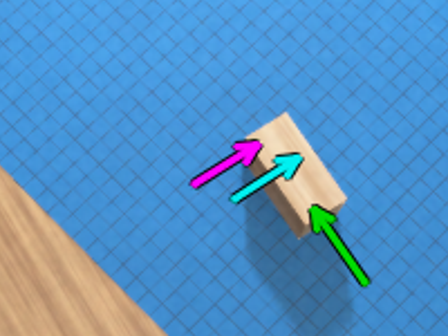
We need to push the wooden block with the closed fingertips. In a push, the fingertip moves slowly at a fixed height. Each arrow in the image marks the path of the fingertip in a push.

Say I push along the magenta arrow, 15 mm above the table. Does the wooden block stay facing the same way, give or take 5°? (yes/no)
no

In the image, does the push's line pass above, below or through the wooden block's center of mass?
Above it

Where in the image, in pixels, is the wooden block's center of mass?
(292, 176)

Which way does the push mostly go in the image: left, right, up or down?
right
